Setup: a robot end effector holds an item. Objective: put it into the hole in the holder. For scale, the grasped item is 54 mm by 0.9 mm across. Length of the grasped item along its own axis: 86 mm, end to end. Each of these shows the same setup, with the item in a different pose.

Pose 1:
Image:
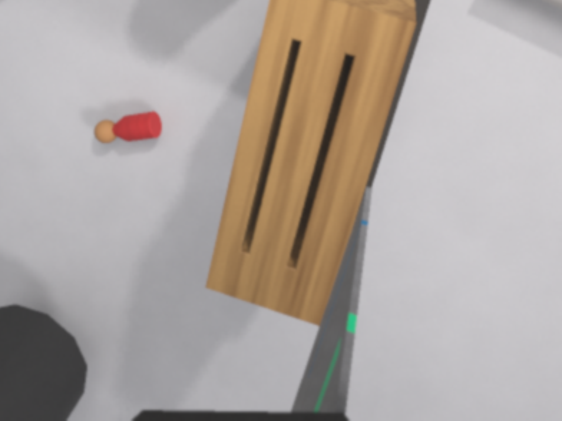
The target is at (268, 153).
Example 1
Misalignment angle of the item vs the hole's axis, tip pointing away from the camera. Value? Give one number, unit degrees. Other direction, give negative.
0

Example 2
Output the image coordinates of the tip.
(323, 323)

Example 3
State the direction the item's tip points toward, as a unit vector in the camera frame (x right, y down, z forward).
[0.20, -0.28, 0.94]

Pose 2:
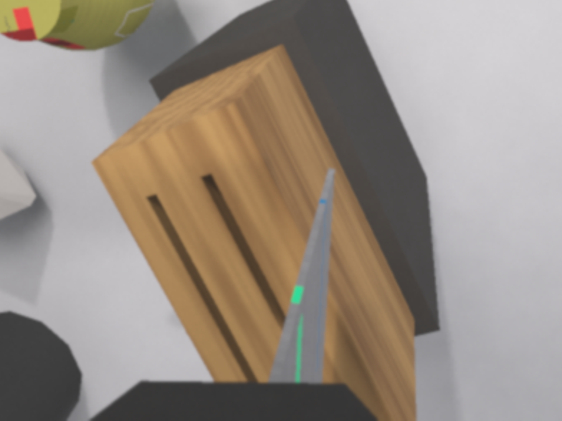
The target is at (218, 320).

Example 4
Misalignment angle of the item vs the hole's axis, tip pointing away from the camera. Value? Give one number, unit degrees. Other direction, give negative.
0

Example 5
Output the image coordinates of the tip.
(323, 314)

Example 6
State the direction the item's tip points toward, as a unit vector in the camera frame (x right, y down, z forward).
[0.20, -0.28, 0.94]
